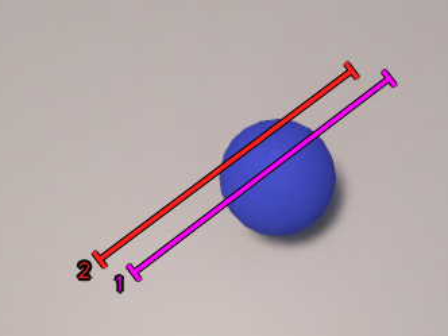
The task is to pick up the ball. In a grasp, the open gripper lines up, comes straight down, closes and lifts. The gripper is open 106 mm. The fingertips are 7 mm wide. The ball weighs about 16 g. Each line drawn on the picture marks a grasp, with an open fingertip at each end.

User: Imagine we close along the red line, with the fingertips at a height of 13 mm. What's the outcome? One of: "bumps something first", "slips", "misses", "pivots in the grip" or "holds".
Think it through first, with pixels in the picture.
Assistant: Open fingertips: (99, 259) and (351, 70)
Way in: clear.
The fingers overlap it by 19 mm from their tips.
They meet a corner or a slope.
That's too steep for friction to hold.
Answer: slips
